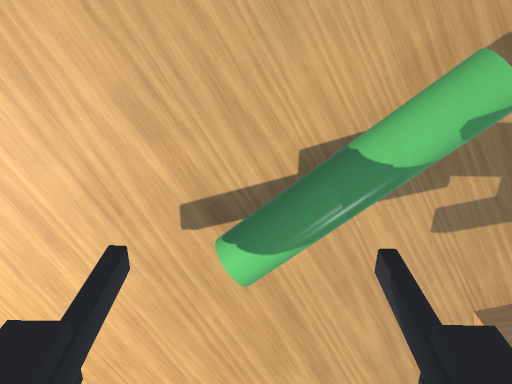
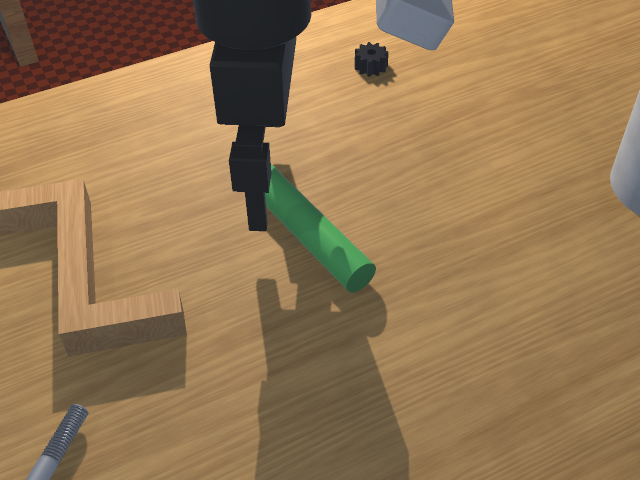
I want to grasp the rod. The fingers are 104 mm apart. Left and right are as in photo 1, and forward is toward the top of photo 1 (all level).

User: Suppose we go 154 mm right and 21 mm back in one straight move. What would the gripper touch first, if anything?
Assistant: The rod
